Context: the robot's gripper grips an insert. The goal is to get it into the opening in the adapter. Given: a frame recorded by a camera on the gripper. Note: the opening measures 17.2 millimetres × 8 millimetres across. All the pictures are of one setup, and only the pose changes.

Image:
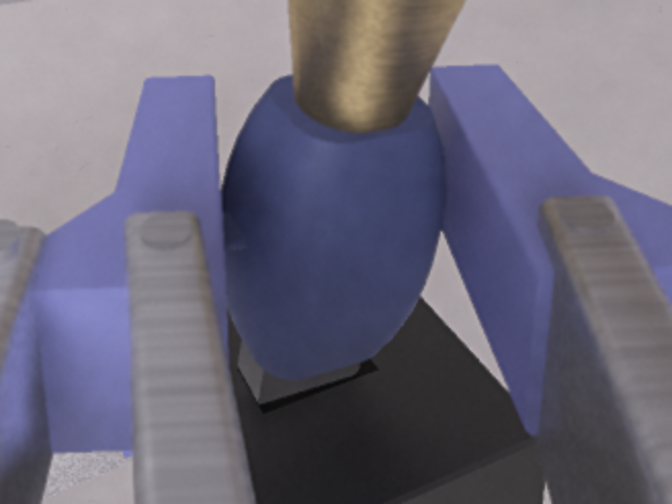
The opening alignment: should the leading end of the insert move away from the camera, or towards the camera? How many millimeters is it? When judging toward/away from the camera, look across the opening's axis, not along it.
1.8 mm away

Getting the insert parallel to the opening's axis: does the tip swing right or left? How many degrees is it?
9 degrees right

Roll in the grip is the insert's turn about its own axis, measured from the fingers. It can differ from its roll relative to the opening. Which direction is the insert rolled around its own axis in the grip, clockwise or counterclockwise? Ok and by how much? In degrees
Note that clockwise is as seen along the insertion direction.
23 degrees counterclockwise

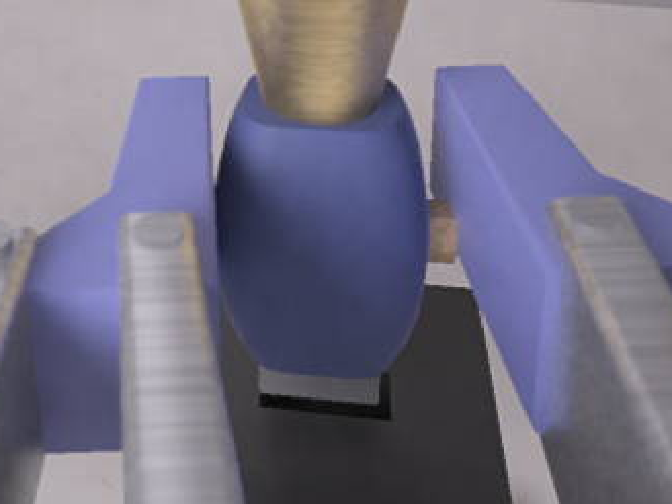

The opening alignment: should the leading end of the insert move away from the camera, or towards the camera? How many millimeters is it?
2.3 mm away

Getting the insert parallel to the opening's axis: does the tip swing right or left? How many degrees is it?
0 degrees

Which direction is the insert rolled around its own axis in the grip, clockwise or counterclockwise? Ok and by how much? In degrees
10 degrees clockwise
